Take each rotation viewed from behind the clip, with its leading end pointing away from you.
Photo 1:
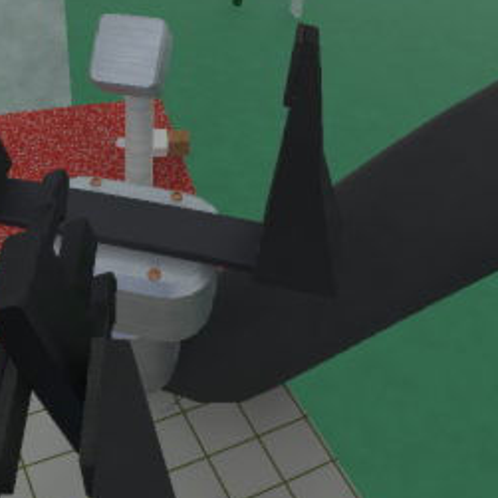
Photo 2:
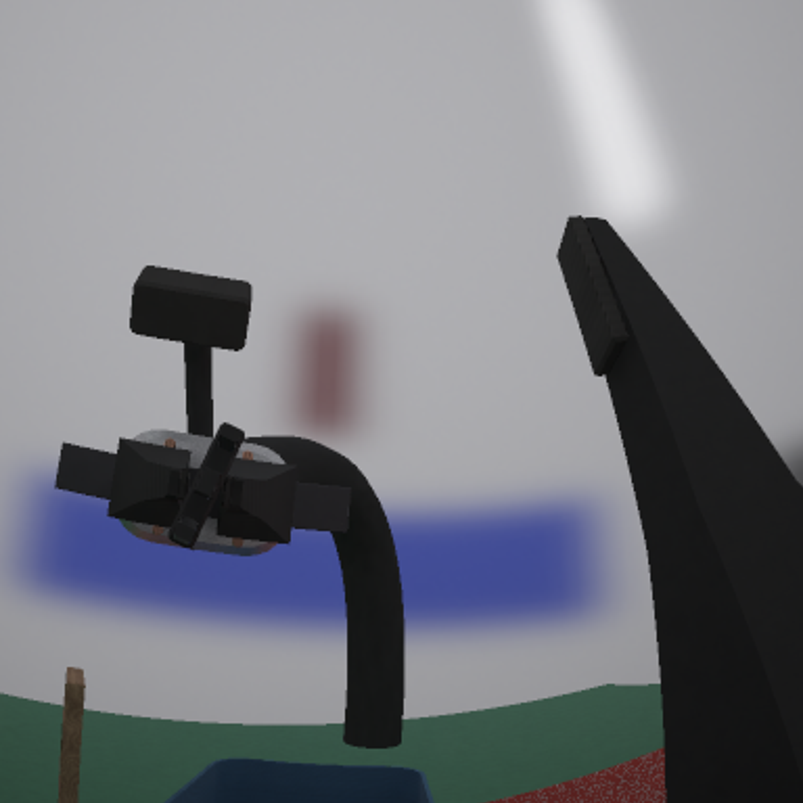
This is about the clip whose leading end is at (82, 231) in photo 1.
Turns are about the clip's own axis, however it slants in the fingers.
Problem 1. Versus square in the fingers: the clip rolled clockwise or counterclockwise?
counterclockwise
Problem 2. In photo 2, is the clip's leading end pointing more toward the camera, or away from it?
toward
